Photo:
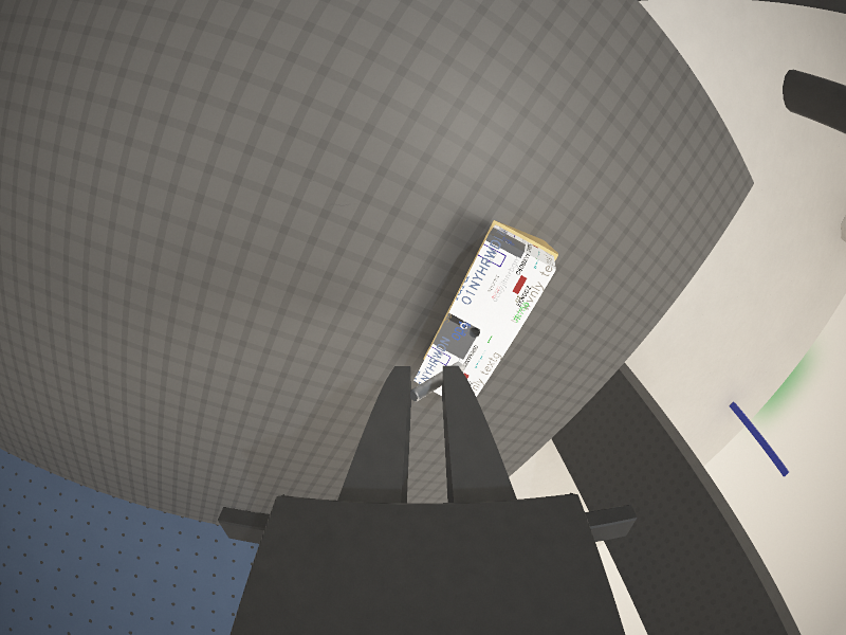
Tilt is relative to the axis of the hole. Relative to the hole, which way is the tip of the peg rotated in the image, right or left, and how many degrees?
Right, 23 degrees
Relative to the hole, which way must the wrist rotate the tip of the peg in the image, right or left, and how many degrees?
Left, 23 degrees
